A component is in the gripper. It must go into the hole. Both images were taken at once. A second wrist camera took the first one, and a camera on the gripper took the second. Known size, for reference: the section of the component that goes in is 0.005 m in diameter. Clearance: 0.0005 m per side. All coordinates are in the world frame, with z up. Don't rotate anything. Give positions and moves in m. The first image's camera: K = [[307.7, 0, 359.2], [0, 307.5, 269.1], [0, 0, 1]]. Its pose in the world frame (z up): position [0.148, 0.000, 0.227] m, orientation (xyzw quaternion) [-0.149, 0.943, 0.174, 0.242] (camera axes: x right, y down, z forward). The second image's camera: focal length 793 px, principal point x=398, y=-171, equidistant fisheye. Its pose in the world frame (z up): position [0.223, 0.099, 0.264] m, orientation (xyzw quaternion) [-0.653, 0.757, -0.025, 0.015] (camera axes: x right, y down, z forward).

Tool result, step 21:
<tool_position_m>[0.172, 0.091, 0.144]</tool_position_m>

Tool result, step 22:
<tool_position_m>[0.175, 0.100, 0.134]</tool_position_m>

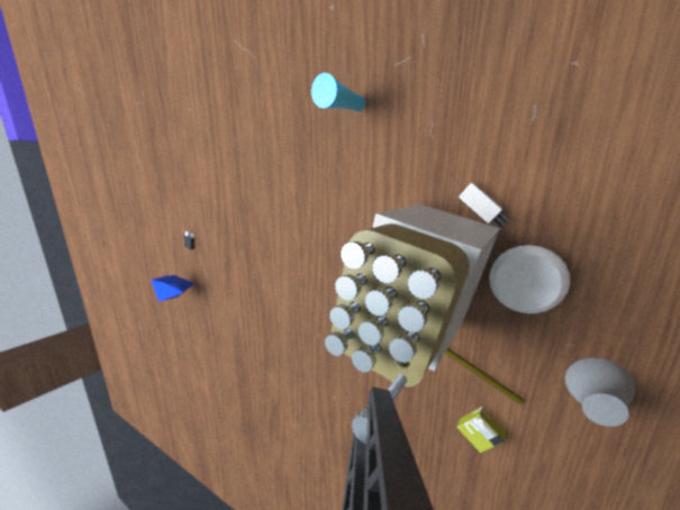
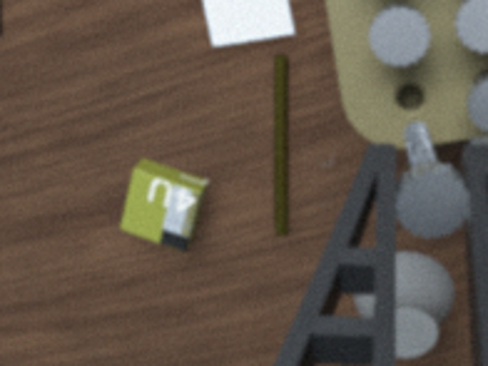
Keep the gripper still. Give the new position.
[0.175, 0.100, 0.134]

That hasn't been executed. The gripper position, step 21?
[0.172, 0.091, 0.144]

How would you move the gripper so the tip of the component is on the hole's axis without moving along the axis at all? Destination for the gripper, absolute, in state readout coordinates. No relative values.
[0.179, 0.100, 0.134]
